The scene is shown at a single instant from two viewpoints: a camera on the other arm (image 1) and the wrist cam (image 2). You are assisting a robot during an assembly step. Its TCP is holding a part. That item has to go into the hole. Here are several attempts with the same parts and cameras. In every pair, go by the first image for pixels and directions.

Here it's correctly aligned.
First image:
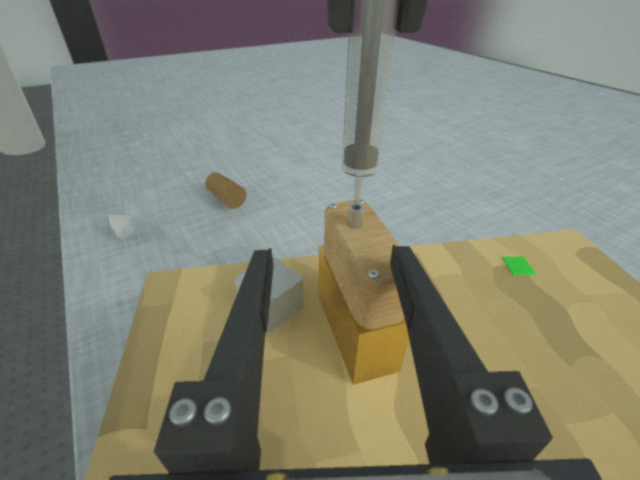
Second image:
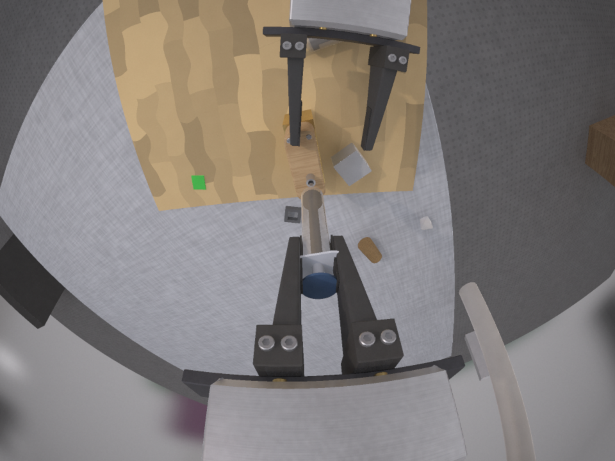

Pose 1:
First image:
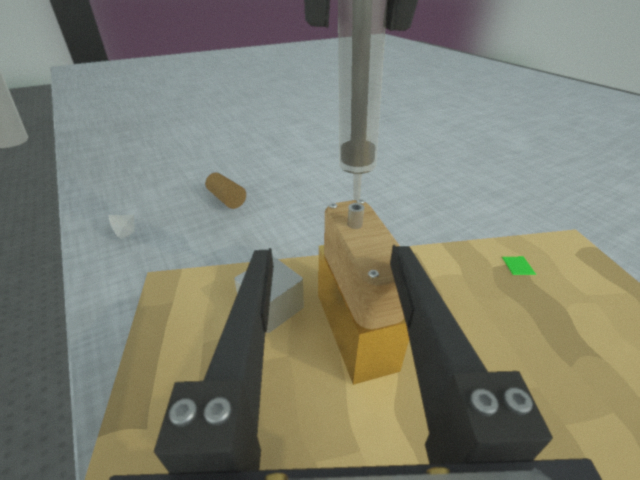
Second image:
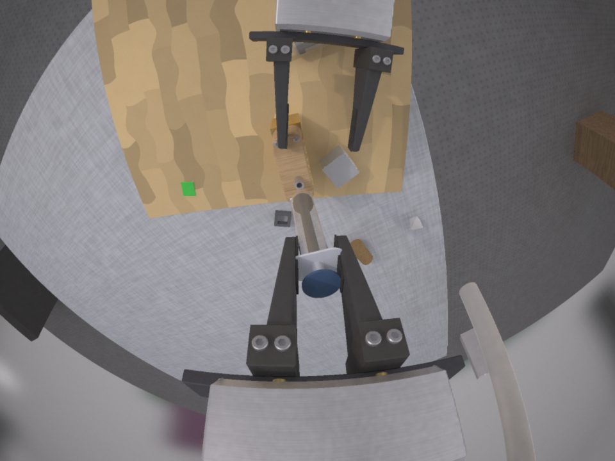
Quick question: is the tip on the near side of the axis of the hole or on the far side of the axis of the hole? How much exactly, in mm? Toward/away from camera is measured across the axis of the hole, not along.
Far side, 1.4 mm

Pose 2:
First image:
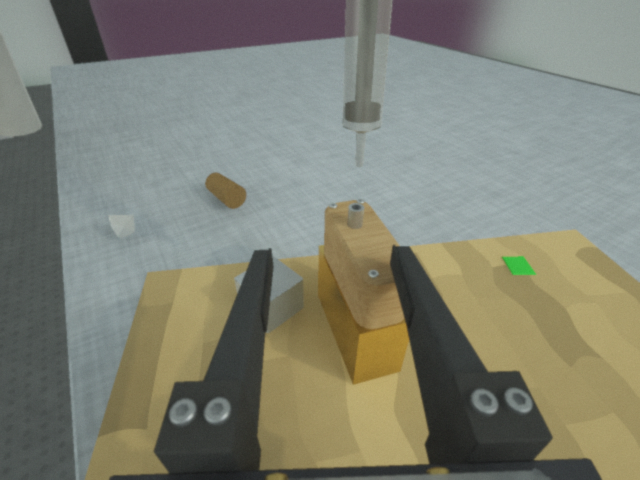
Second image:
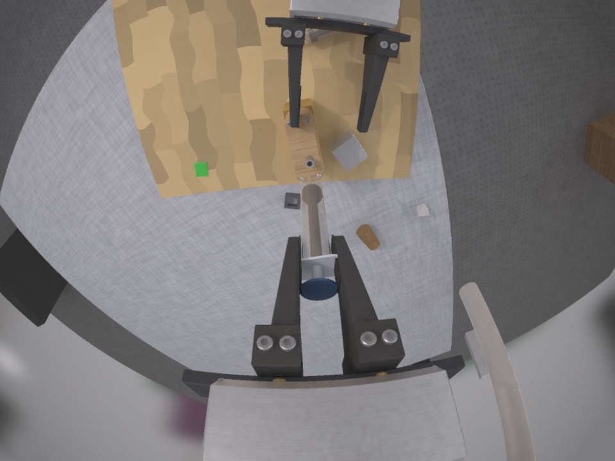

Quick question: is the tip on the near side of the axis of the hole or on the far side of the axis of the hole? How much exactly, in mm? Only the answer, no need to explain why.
Far side, 2.1 mm

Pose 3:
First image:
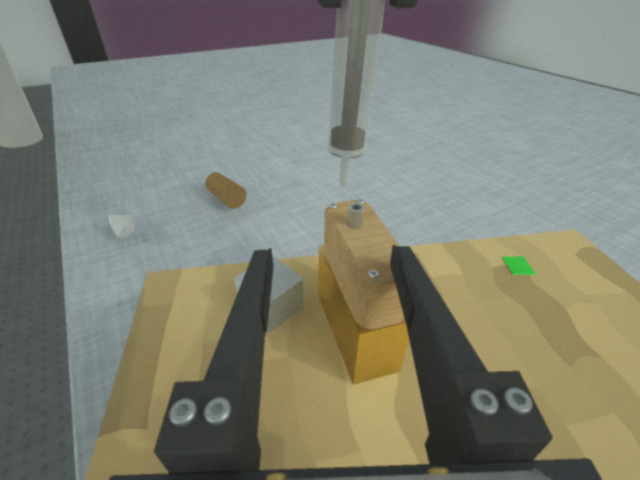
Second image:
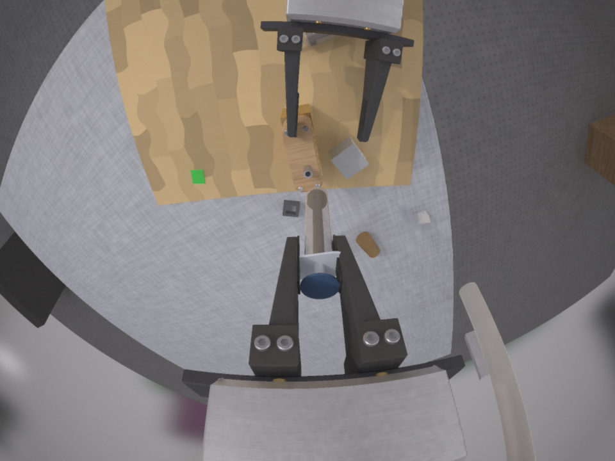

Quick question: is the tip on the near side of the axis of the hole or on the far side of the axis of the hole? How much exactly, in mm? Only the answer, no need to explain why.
Far side, 3.3 mm

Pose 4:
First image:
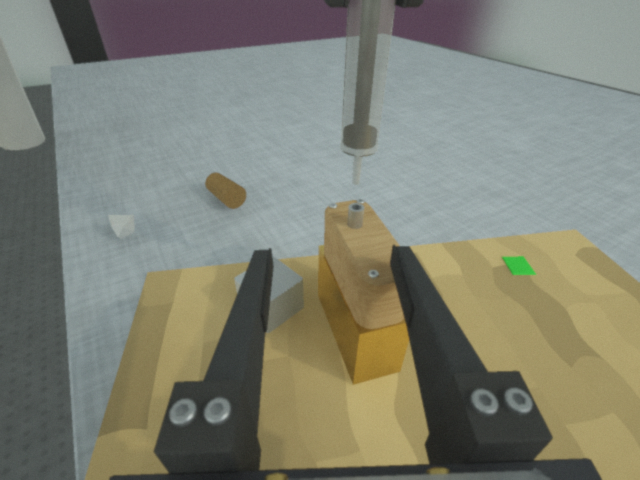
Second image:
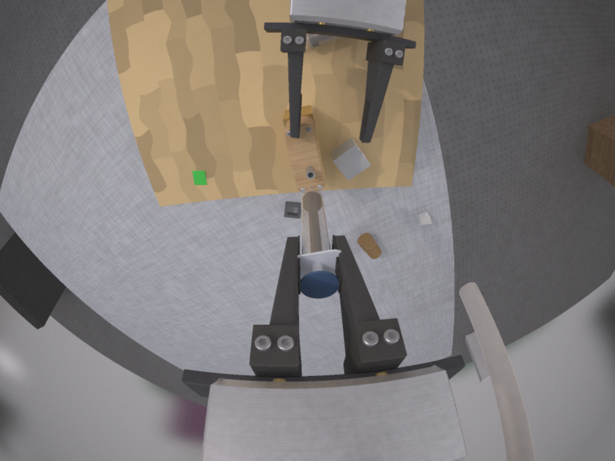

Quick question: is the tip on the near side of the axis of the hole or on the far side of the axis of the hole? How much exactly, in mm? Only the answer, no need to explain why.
Far side, 6.5 mm
